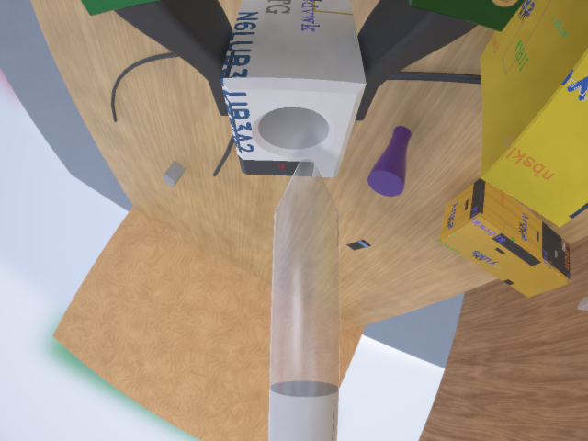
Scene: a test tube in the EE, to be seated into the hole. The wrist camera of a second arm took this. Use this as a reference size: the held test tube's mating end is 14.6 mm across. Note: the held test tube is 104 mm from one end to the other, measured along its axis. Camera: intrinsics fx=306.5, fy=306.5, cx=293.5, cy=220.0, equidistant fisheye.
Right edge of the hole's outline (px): x=329, y=135
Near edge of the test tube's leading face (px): x=307, y=159
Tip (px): x=306, y=162
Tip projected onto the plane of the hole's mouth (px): x=307, y=139
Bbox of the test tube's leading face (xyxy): [299, 159, 314, 166]

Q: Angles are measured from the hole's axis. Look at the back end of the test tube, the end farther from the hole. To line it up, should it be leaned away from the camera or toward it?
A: Toward it
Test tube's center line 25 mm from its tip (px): x=306, y=266
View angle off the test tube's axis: 62 deg

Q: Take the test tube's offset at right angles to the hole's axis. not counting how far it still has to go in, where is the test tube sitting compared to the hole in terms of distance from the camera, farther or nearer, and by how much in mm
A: farther, 1.8 mm
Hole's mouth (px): x=293, y=134
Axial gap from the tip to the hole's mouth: 7.0 mm
